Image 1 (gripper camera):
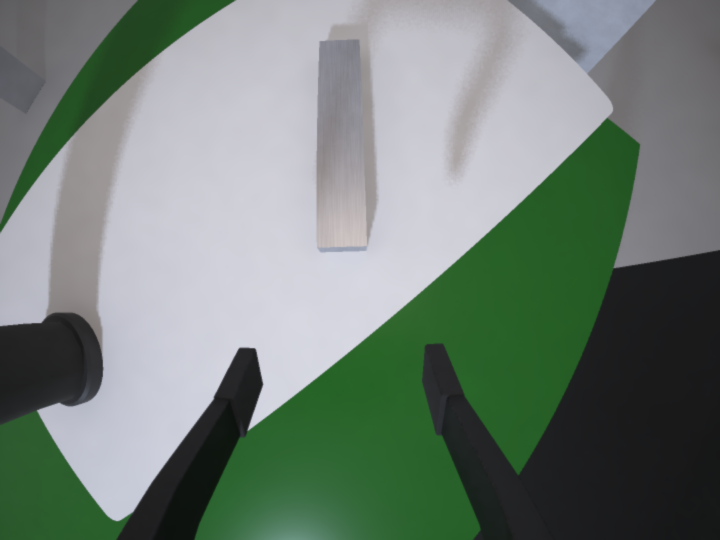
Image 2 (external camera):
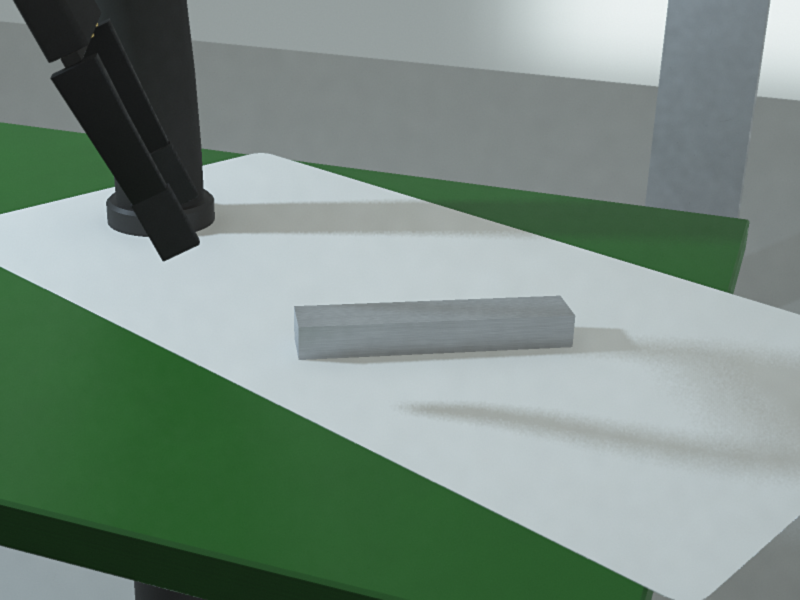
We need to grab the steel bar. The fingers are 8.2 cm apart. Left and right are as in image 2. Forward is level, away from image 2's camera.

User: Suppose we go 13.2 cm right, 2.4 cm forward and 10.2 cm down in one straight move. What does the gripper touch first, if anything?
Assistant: The table
